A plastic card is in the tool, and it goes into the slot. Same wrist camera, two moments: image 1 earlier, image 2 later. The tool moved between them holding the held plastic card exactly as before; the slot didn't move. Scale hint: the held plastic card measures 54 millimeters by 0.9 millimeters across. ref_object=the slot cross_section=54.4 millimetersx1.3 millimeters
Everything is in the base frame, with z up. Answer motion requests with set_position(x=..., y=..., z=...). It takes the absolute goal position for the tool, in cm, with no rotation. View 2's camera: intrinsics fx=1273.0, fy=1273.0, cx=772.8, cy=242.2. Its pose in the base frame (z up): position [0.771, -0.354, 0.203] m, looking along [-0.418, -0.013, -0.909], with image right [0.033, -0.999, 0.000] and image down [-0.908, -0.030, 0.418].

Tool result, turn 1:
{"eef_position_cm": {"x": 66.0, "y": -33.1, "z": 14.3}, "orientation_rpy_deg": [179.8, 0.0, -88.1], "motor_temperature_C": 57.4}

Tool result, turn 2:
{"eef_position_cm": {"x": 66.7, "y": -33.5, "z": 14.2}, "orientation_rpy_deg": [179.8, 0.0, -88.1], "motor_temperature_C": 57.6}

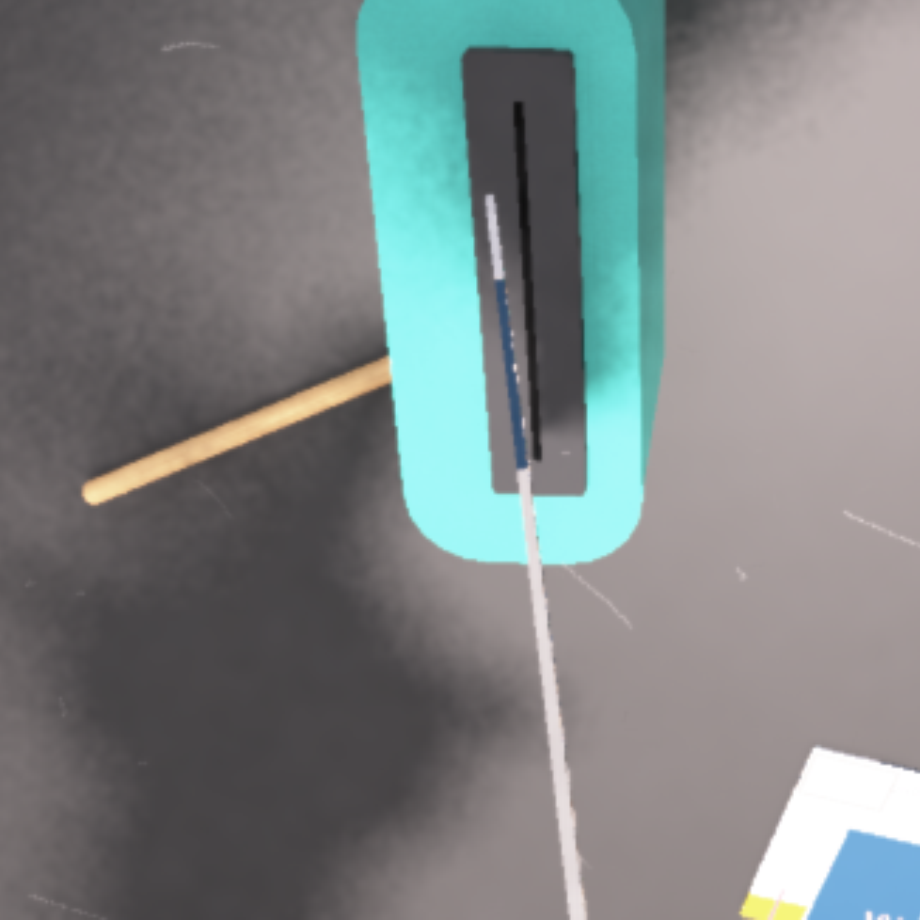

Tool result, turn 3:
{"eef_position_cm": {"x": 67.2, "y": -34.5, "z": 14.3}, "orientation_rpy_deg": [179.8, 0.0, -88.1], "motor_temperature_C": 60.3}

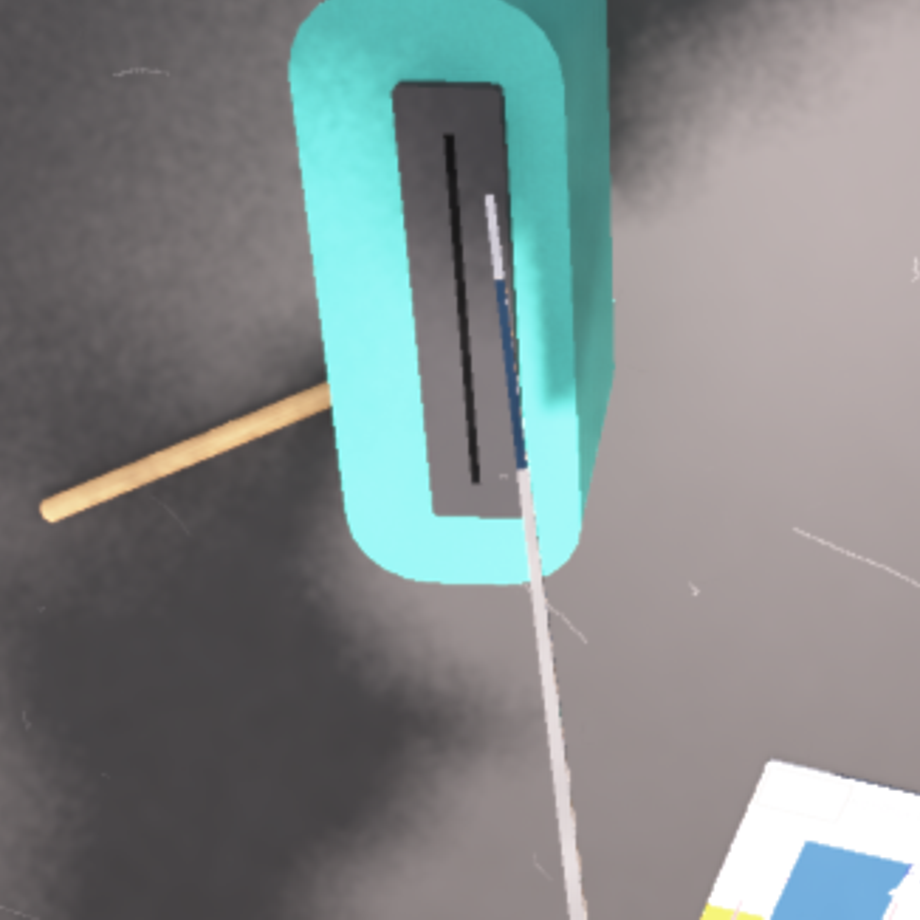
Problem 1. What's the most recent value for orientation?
[179.8, 0.0, -88.1]

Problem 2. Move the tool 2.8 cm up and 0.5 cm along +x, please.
set_position(x=67.7, y=-34.5, z=17.1)
